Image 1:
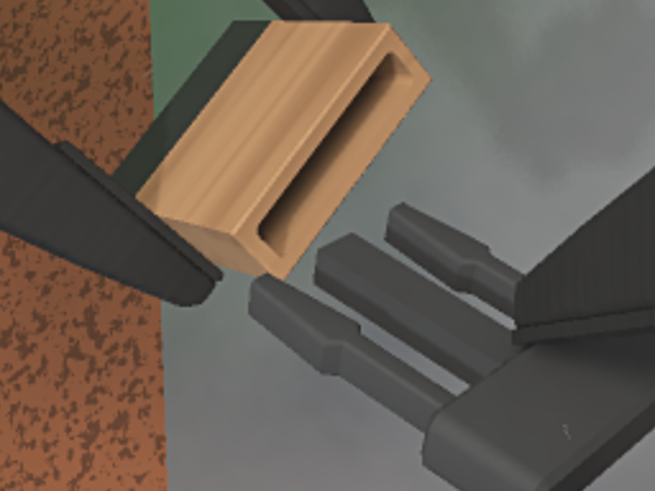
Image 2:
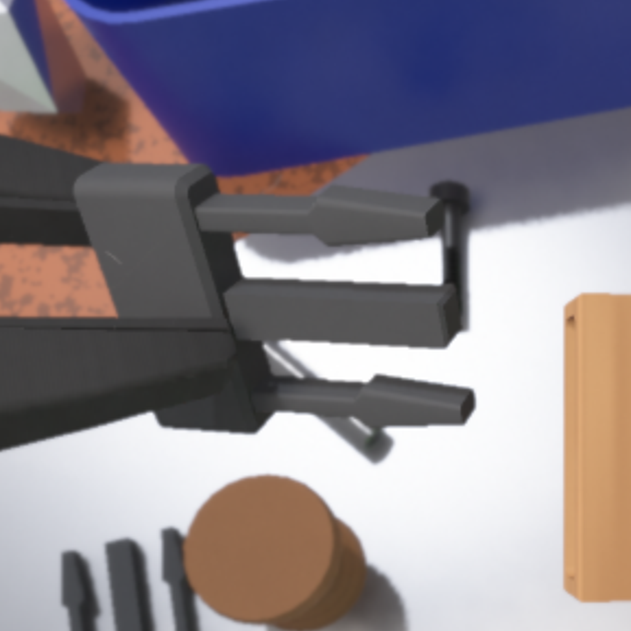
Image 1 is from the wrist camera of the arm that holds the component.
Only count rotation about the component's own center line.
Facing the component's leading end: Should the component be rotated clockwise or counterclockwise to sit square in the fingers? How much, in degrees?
30 degrees counterclockwise
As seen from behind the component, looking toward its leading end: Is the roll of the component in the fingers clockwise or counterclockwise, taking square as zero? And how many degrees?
30 degrees counterclockwise
